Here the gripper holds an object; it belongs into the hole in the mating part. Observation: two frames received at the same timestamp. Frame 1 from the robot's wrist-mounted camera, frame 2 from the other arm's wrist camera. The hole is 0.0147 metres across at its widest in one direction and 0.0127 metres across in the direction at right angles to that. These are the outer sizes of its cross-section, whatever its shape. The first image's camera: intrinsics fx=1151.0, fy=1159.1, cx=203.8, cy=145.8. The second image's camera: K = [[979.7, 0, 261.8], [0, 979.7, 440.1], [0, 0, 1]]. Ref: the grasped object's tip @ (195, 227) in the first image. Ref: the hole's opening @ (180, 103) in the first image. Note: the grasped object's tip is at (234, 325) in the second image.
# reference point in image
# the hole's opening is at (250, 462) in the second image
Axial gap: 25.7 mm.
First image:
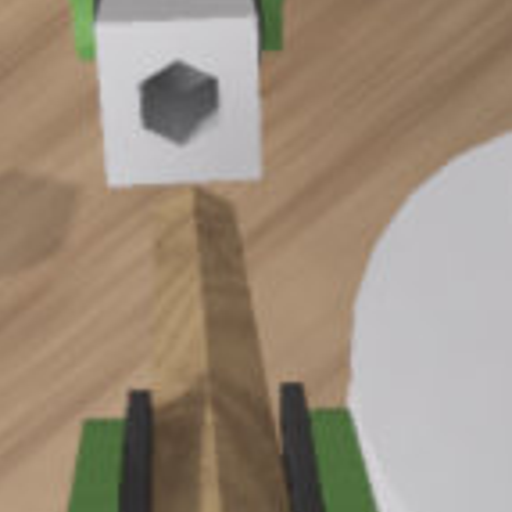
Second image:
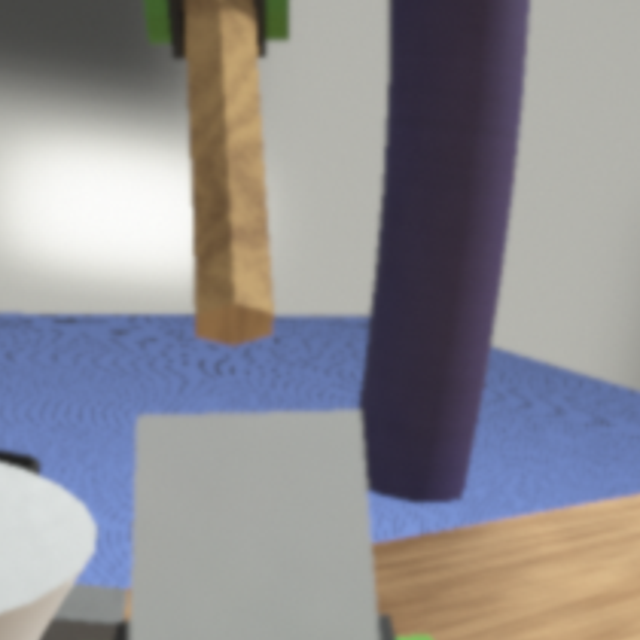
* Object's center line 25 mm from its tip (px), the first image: (202, 305)
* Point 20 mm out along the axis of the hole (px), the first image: (179, 150)
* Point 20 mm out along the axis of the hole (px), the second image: (246, 324)
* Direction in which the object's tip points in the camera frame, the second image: [0.05, 0.93, -0.37]
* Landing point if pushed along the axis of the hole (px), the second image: (237, 492)
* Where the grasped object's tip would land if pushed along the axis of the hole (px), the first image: (194, 158)
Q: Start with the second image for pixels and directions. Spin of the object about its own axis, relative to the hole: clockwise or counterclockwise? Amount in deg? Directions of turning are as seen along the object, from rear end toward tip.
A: Counterclockwise, 2°
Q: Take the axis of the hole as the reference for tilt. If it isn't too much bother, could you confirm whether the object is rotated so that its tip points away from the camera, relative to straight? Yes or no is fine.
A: Yes
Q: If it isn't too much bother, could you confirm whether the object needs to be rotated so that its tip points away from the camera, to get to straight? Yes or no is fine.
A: No
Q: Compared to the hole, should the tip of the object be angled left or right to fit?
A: Left.
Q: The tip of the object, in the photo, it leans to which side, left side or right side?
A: right
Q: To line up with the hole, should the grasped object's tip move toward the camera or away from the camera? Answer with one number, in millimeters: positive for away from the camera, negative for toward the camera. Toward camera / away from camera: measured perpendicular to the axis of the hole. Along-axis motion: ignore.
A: -9.3
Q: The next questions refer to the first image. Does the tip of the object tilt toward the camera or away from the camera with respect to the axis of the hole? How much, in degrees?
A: Away, 4°
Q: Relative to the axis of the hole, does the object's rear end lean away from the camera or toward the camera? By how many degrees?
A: Toward, 4°
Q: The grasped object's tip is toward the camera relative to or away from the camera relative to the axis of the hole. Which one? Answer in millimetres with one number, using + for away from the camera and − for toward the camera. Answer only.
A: 9.2
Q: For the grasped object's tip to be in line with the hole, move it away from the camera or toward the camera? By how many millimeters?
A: Toward, 9.2 mm
